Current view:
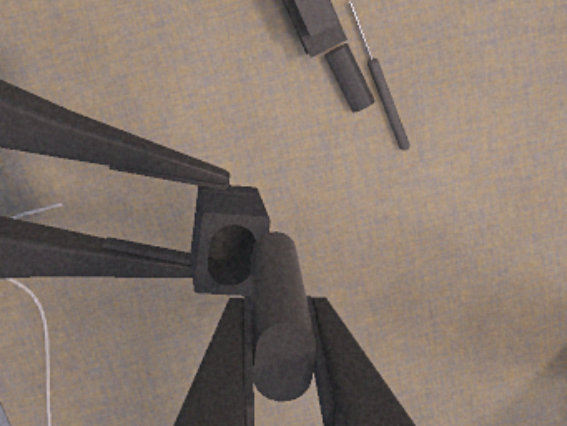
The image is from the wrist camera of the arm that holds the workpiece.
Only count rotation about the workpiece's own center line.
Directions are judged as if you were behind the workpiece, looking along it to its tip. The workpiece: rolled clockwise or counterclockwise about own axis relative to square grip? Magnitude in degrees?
6° clockwise
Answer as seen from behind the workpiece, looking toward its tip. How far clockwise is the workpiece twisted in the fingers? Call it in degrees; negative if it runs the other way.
+6
